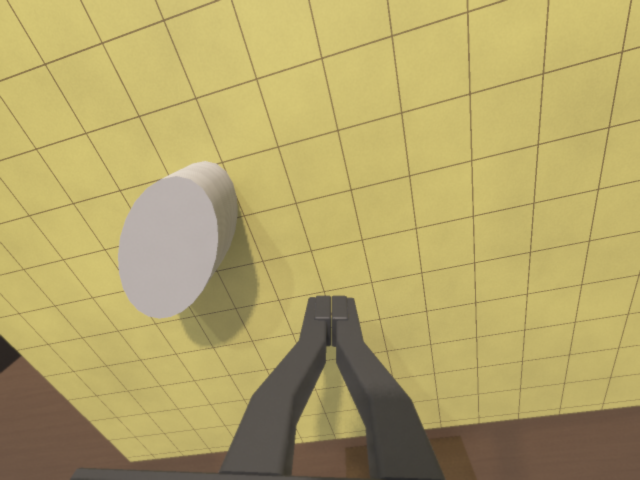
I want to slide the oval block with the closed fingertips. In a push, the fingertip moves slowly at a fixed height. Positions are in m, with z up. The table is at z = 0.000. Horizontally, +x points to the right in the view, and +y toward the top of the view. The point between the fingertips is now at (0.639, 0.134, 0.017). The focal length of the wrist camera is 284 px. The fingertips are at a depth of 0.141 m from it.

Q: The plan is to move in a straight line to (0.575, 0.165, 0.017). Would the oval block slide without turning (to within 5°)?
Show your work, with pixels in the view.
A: The push goes from (331, 309) to (191, 251).
In the view, it goes mostly left.
The center of mass is at (181, 242). Projected to the push's height, it's at (177, 245).
The push's line passes through the center of mass.
Pushing left, through the center of mass, slides it with almost no turn.
Answer: Yes.

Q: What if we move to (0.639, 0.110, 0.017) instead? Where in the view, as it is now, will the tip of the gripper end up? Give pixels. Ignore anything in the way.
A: (330, 344)
